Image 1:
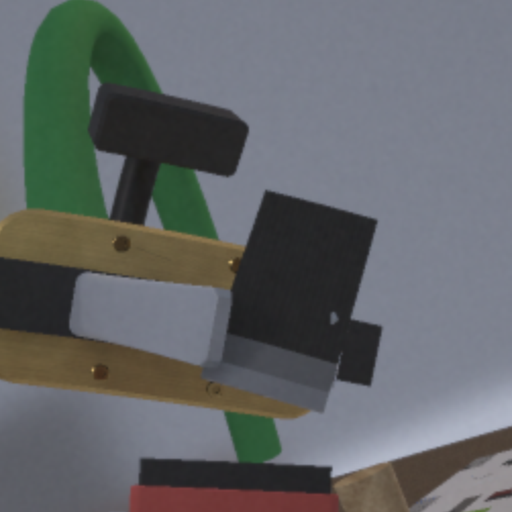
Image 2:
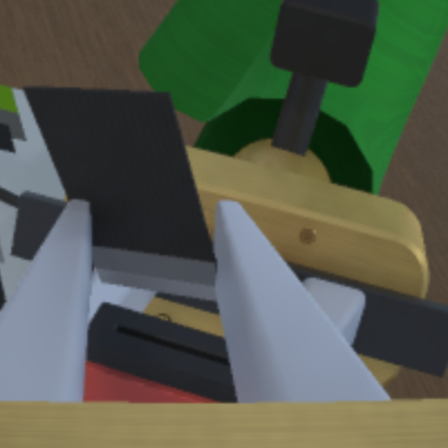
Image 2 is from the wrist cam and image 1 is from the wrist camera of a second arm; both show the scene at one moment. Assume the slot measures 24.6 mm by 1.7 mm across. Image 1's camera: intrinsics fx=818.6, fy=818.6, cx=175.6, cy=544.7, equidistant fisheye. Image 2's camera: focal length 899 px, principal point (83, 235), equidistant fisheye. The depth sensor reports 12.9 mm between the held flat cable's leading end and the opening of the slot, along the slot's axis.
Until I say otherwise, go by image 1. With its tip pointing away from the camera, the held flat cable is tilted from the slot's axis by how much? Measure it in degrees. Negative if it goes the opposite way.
-15
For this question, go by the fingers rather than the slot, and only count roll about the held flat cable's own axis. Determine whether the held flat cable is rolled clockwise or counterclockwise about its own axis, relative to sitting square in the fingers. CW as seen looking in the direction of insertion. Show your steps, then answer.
Across its tip, its midline runs from (200, 377) to (323, 413)
Square in the fingers, that would run from (204, 369) to (316, 419)
So it's rolled about 23° clockwise
=> clockwise
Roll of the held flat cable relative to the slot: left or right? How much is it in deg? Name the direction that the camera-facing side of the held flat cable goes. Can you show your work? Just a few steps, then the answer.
Across its tip, its midline runs from (200, 377) to (323, 413)
Matched to the slot, that would run from (200, 375) to (322, 414)
So it's rolled about 4° left
=> 4° left
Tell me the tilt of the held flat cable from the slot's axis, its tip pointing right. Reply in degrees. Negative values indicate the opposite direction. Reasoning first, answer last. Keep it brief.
Tip at (261, 394)
30 mm back along its center line: (303, 261)
If it were straight, that would be at (266, 240)
The difference has a component of 39.3 px right
At about 5.13 px/mm, that's 39.3 / 5.13 = 7.7 mm
Its back end leans asin(7.7 / 30) = 15° that way, so its tip points left
=> -15
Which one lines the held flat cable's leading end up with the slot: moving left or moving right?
left
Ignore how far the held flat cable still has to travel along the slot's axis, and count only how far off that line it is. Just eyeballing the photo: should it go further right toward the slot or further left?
It should go further left.
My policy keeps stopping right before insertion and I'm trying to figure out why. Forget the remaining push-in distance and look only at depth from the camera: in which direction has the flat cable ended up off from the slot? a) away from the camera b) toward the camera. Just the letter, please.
a
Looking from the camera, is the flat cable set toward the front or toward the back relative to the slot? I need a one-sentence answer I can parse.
It is set toward the back.
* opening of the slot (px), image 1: (235, 462)
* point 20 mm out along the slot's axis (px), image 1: (239, 355)
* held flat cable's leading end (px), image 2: (162, 289)
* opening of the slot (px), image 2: (178, 346)
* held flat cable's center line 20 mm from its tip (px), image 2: (134, 209)
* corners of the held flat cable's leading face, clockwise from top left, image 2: (103, 277), (226, 297), (224, 302), (101, 282)
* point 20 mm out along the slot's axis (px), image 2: (192, 262)
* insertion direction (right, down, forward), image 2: [-0.05, 0.80, 0.60]
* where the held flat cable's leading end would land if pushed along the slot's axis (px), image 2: (154, 342)
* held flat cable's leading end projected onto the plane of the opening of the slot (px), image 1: (258, 463)
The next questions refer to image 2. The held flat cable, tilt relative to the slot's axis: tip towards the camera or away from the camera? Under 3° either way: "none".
away
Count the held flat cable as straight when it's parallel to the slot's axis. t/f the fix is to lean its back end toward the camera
false
